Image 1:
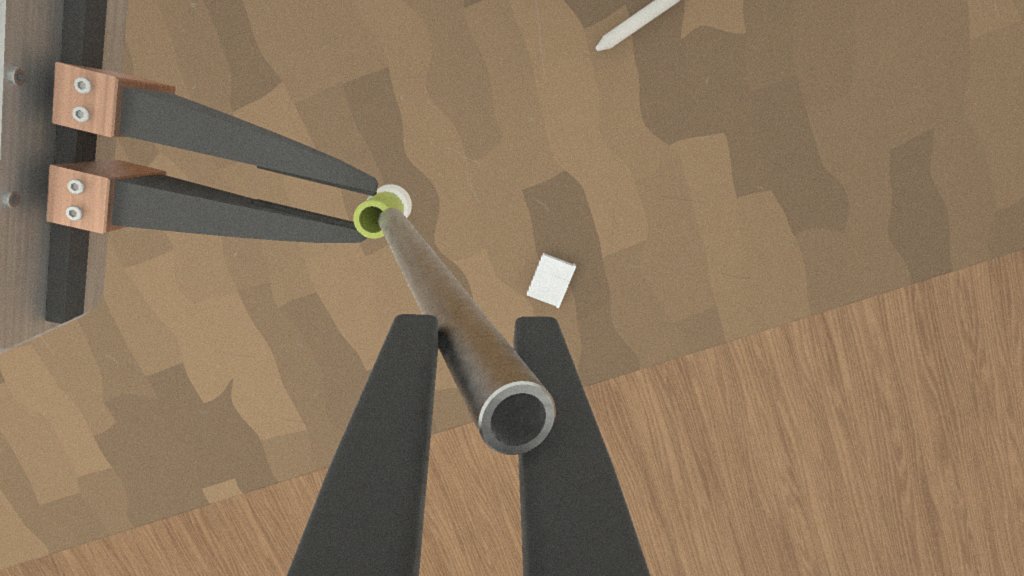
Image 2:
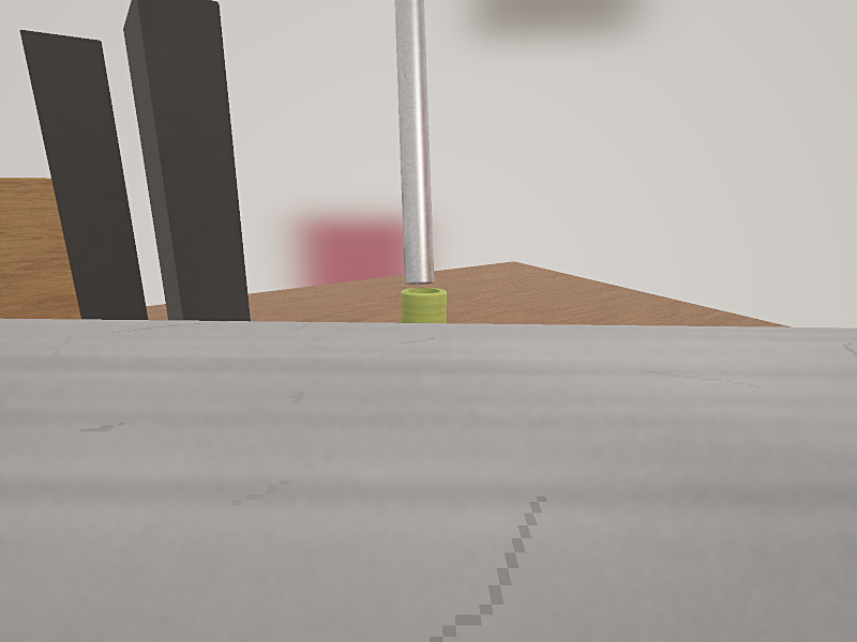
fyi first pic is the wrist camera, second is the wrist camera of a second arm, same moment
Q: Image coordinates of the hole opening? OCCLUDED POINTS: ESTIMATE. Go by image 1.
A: (372, 219)

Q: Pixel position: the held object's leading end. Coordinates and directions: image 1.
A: (392, 220)

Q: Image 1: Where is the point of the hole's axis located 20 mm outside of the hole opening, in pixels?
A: (359, 230)

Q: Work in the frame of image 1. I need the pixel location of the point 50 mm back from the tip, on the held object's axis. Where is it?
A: (413, 254)

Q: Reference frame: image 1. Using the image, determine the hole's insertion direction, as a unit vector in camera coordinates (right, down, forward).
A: [-0.05, -0.26, 0.97]

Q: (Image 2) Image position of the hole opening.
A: (424, 290)

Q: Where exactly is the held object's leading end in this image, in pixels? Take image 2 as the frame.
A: (419, 283)

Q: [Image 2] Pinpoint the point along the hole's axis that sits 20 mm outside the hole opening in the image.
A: (424, 212)

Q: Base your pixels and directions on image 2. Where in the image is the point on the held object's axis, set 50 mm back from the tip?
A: (413, 102)

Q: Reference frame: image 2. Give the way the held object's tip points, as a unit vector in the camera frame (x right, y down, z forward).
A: [0.04, 1.00, -0.01]

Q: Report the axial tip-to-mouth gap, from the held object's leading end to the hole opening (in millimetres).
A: 1.1 mm

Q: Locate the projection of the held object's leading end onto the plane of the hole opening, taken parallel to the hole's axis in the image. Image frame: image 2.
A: (419, 287)

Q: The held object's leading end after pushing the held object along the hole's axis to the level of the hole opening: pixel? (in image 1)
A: (392, 220)

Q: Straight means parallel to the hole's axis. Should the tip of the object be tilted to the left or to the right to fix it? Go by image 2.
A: The tip should be tilted to the left.

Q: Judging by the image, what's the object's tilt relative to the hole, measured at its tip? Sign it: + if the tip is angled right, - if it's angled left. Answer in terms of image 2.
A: 3°

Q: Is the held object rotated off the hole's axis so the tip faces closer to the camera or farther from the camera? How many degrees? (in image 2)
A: closer, 13°

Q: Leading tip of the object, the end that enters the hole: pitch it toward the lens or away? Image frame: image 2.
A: Away

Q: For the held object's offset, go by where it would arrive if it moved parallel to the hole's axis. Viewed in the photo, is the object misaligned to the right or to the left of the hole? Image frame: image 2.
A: Left

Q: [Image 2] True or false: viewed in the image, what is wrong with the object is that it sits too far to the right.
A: False

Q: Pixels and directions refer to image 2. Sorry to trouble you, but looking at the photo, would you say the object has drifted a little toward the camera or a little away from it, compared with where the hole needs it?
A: away

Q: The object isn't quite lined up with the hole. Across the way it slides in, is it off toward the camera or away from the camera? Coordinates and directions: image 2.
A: away
